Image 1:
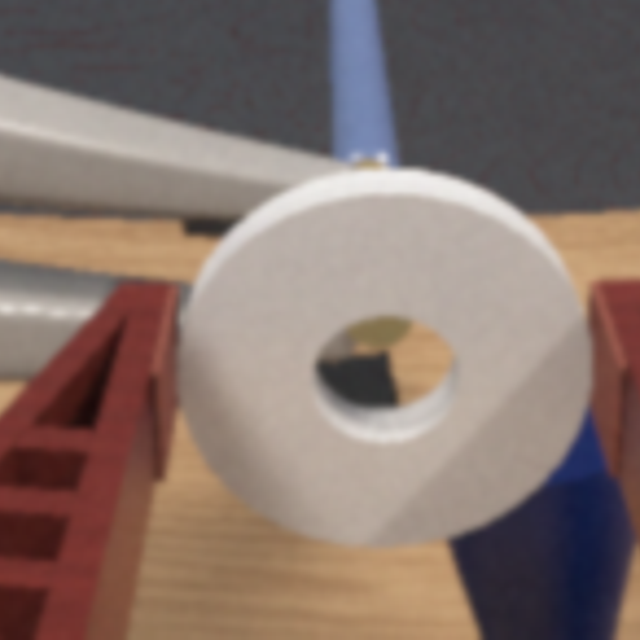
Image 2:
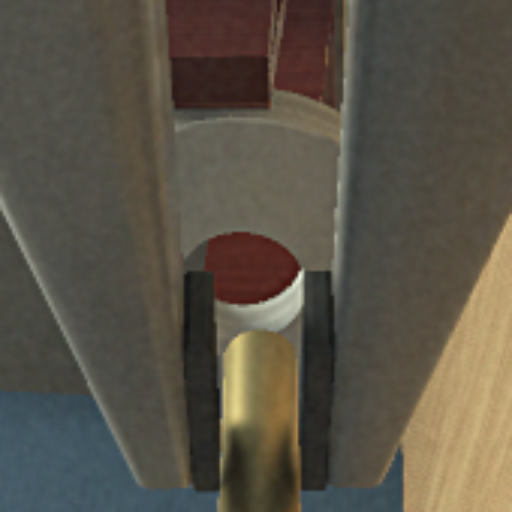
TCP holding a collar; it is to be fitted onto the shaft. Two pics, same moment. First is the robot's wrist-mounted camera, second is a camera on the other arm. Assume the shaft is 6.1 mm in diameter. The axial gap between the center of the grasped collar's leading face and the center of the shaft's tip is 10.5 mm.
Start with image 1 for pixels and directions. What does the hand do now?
It's lined up and straight, so guide it straight on.
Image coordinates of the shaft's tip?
[378, 318]
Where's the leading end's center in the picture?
[383, 350]
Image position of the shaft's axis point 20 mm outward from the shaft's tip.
[387, 422]
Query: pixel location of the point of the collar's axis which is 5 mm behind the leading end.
[385, 377]
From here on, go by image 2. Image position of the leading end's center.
[241, 288]
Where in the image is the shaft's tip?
[260, 359]
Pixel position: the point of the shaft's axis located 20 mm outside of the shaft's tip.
[261, 228]
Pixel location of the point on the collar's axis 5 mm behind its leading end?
[242, 256]
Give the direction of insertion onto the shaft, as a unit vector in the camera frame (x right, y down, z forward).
[0.00, 0.73, -0.69]
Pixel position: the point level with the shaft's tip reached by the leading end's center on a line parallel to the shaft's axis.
[239, 360]
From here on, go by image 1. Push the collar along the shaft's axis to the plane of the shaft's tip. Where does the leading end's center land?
[378, 300]
